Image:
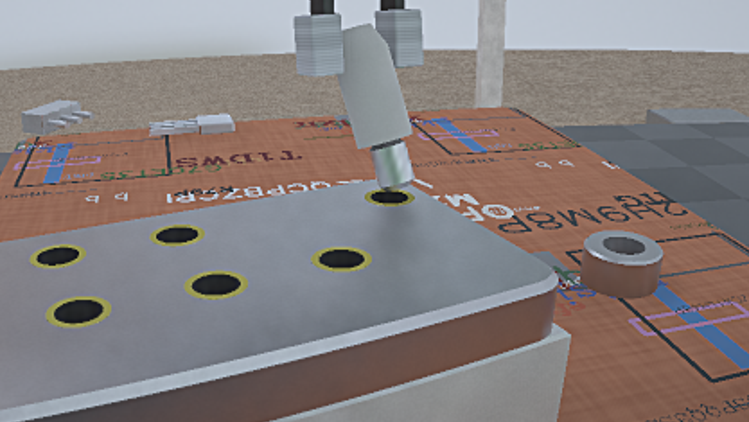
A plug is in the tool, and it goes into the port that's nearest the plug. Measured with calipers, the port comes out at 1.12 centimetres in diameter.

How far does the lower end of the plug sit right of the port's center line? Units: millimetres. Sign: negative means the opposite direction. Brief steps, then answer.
Tip at (398, 187), port at (389, 197)
Gap along the axis ≈ 3.8 mm
Pushed straight in, it lands at (398, 200)
Its miss has a component of 8.7 px right
Scale that way ≈ 3.43 px/mm
Offset = 8.7 / 3.43 = 2.5 mm
Answer: 2.5

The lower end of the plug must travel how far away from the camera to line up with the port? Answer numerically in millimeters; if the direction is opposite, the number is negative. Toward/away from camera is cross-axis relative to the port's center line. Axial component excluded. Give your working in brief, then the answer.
Tip at (398, 187), port at (389, 197)
Gap along the axis ≈ 3.8 mm
Pushed straight in, it lands at (398, 200)
Its miss has a component of 2.4 px closer to the camera
Scale that way ≈ 1.2 px/mm
Offset = 2.4 / 1.2 = 2.0 mm
Answer: 2.0

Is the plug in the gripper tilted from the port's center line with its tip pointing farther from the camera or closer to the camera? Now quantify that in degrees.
Closer, 13°

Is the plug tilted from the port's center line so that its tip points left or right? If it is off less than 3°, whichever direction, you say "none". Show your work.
Tip at (398, 187)
30 mm back along its center line: (369, 87)
If it were straight, that would be at (400, 85)
The difference has a component of 31.2 px left
At about 3.56 px/mm, that's 31.2 / 3.56 = 8.8 mm
Its tail end leans asin(8.8 / 30) = 17° that way, so its tip points right
Answer: Right

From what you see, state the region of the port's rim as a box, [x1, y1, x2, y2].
[370, 190, 408, 204]

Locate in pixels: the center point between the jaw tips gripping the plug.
(361, 69)

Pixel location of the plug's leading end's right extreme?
(410, 184)

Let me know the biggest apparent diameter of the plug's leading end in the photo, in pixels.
26 px

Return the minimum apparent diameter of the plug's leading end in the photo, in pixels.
3 px

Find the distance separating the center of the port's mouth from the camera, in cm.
23.4 cm

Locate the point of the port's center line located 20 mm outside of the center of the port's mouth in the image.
(390, 131)

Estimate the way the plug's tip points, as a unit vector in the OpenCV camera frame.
[0.28, 0.96, 0.10]

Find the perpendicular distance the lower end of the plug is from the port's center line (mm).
3.2 mm
